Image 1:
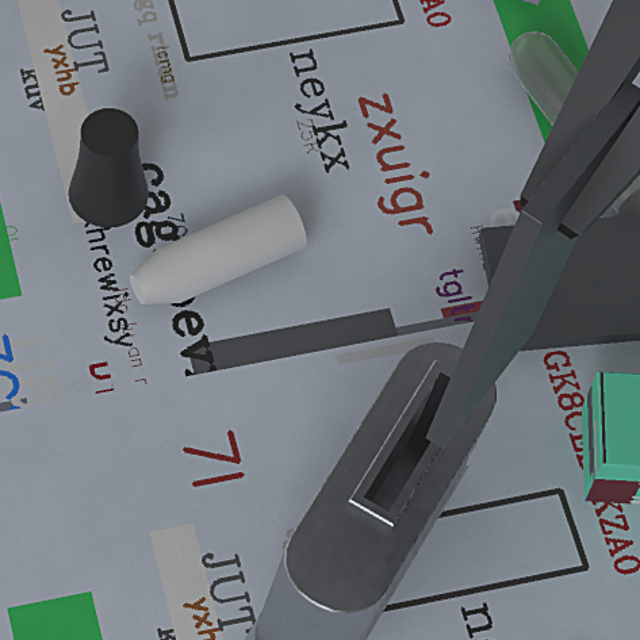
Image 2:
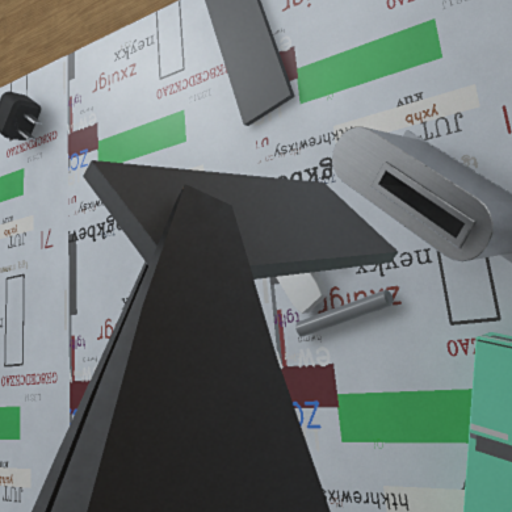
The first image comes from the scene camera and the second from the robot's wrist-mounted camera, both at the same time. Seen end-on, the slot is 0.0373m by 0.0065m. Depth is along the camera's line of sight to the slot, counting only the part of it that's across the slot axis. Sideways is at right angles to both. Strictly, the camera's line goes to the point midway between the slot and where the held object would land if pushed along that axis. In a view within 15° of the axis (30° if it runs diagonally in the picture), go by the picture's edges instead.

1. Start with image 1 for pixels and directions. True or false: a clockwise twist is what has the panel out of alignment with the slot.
True
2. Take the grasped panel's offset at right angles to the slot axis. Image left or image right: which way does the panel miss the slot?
Image right
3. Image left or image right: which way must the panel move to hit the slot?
Image left
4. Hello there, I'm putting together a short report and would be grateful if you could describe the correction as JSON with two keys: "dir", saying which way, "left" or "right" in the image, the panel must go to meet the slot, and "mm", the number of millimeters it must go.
{"dir": "left", "mm": 7.6}
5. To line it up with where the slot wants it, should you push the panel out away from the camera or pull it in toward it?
Push out
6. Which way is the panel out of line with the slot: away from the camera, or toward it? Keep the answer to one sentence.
It is out of line toward the camera.
